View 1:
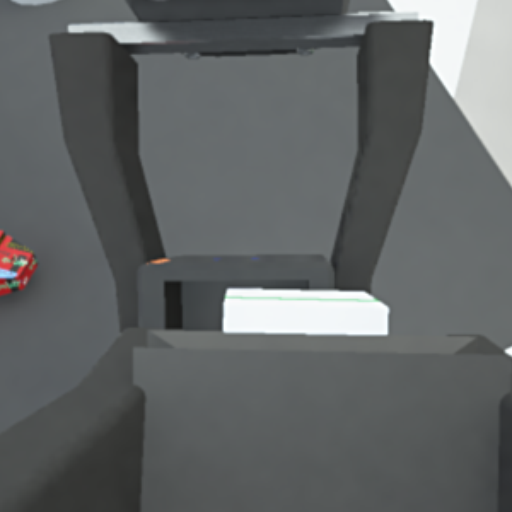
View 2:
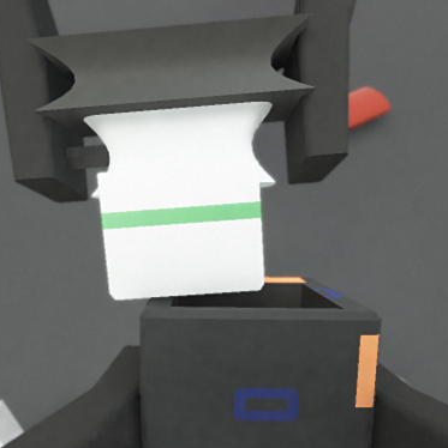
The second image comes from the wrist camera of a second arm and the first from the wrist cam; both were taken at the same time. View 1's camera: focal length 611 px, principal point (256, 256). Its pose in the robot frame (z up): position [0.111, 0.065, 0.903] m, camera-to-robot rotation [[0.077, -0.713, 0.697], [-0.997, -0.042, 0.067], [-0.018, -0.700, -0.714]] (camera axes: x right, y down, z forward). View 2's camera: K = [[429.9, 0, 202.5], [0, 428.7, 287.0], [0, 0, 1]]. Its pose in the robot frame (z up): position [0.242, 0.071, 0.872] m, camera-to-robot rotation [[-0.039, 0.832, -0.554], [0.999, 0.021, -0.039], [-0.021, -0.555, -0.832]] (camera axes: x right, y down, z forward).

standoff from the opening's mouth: 2 mm
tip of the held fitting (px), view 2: (191, 285)
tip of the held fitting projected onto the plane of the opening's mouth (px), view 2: (191, 292)
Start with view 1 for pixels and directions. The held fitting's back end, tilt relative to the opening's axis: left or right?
right
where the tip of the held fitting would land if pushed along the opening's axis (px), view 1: (293, 354)
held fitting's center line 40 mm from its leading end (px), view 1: (314, 417)
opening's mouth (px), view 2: (247, 293)
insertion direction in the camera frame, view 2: [-0.01, 0.99, 0.16]
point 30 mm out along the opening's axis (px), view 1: (219, 388)
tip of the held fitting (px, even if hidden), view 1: (293, 356)
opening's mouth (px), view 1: (237, 352)
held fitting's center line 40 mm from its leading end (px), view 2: (176, 96)
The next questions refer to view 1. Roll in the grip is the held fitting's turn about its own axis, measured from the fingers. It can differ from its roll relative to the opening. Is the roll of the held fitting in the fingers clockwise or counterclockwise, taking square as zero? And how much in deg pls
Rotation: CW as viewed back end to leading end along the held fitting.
0 deg
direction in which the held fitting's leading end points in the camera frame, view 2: [0.07, 0.99, 0.14]
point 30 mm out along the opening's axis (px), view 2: (251, 153)
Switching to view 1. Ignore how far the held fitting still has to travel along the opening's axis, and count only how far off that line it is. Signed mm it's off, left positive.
-12 mm
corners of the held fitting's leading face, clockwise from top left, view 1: (231, 291), (359, 294), (354, 419), (228, 417)
